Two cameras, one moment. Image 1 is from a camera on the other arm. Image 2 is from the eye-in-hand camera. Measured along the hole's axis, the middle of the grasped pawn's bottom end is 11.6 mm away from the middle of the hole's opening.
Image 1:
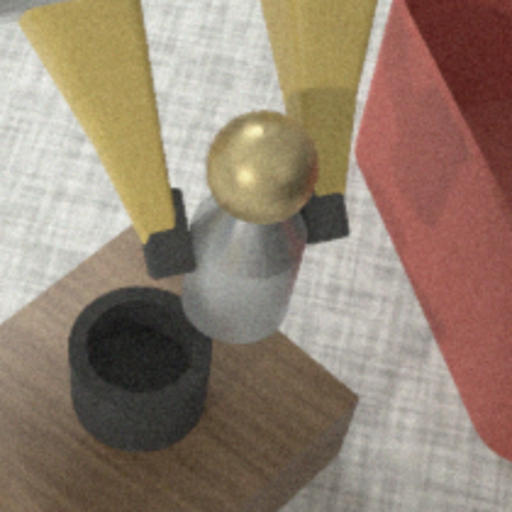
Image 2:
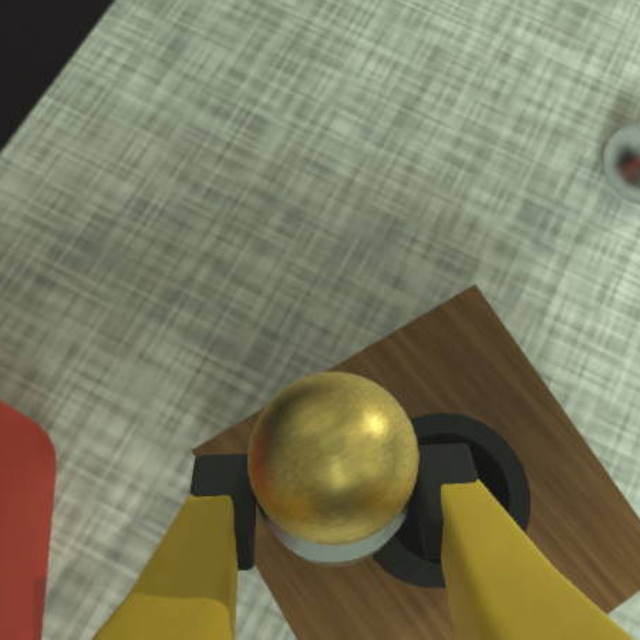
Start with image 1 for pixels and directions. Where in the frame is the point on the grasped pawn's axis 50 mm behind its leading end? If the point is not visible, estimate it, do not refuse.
[263, 160]
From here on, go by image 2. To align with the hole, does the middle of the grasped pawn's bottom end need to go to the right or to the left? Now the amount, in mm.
right, 23.2 mm
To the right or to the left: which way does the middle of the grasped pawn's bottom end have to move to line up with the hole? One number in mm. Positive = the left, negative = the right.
-23.2
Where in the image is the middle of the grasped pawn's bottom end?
[335, 496]
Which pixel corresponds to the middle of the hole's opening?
[446, 497]
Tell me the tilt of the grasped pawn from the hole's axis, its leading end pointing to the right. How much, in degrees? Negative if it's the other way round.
2
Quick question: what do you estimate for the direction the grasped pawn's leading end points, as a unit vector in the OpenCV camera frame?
[-0.03, 0.33, 0.94]
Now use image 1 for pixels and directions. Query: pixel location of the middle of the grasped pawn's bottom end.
[234, 299]
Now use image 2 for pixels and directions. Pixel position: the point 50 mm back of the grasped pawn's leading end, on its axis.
[333, 454]
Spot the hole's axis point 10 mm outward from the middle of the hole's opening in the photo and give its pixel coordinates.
[453, 491]
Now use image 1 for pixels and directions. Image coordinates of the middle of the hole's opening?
[140, 345]
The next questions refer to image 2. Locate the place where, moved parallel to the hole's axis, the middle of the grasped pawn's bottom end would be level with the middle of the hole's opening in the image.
[334, 502]
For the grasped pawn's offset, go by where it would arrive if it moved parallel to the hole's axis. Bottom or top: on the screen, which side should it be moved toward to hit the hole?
top
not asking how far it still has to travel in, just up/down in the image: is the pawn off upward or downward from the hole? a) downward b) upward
a
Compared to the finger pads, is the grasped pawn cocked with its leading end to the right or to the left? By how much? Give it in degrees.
right, 2 deg
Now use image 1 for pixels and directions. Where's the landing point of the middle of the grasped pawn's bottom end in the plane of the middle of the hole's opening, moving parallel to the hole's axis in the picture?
[230, 325]
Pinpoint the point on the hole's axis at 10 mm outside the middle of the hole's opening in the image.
[141, 323]
